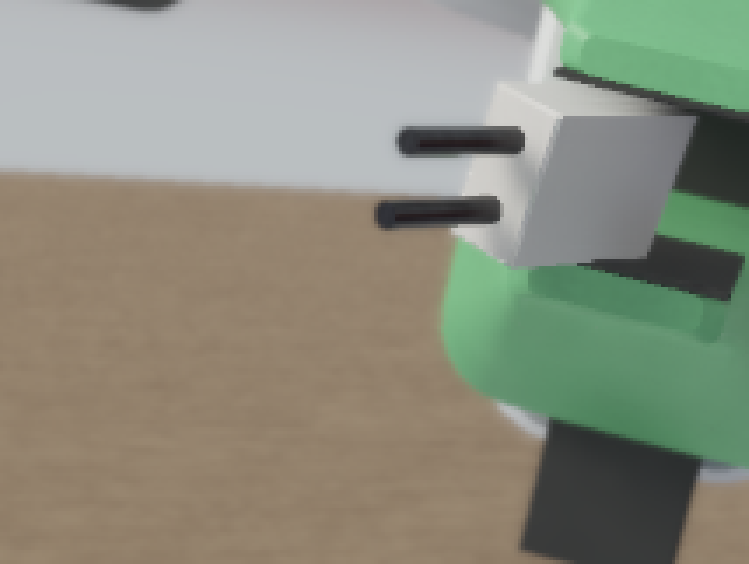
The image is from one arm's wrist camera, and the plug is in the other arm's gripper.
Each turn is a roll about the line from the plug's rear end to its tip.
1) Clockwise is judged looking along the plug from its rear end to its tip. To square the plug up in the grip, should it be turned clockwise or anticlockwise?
Clockwise
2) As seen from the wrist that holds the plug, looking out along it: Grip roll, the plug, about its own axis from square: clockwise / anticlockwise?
Anticlockwise
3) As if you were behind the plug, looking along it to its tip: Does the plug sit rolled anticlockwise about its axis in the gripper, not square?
Yes
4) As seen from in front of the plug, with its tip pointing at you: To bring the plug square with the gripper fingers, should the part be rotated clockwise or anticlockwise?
Anticlockwise
